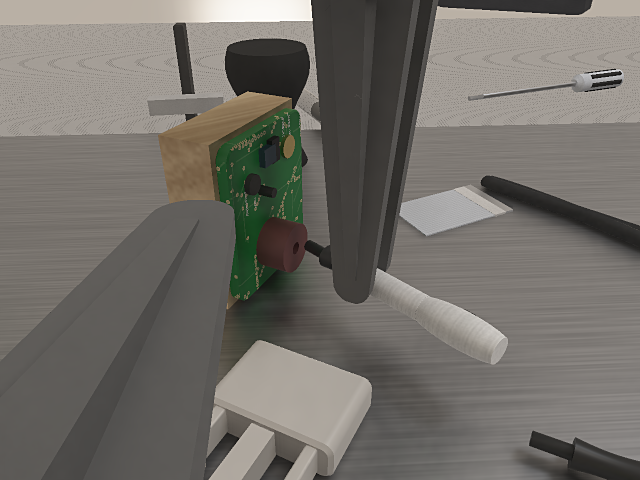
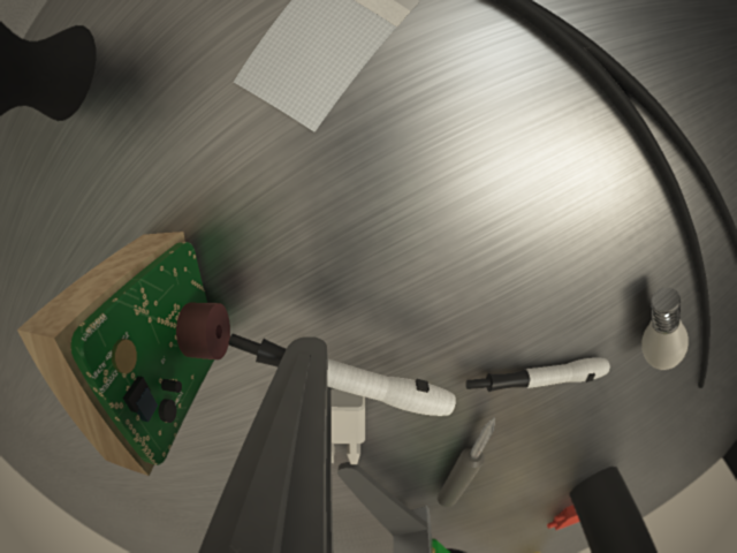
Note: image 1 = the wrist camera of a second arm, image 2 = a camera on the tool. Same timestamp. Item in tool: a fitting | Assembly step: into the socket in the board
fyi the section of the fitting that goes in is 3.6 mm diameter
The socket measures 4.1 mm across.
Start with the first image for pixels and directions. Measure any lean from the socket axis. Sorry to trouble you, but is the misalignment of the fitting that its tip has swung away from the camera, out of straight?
Yes
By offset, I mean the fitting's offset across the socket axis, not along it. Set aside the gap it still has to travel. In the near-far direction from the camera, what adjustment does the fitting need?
Move it farther from the camera.
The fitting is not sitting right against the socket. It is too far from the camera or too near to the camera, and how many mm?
Too near to the camera, by 1.9 mm.
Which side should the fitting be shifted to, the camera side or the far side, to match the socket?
The far side, 1.9 mm.
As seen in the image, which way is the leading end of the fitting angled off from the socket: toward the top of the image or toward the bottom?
top
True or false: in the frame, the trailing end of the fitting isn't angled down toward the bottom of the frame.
False
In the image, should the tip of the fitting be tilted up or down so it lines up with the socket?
down
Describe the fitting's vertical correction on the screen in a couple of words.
Move it down
